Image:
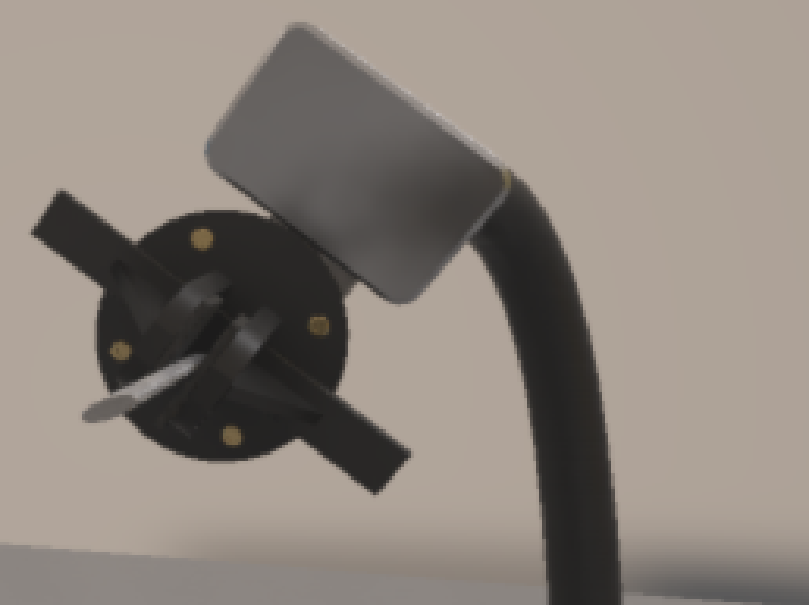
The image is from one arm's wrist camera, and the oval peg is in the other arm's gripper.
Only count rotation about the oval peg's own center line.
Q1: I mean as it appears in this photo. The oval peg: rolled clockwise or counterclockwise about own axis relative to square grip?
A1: Clockwise
